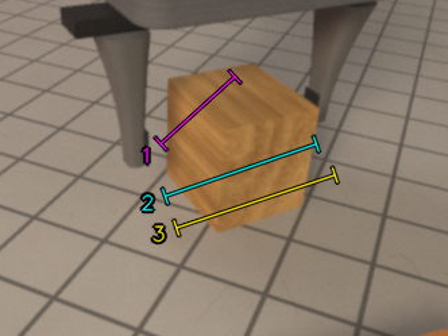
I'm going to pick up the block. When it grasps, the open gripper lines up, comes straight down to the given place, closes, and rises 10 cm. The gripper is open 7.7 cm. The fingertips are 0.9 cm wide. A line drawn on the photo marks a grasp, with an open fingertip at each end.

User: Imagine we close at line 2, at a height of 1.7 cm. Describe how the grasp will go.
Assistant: It's held firmly, and lifts cleanly.
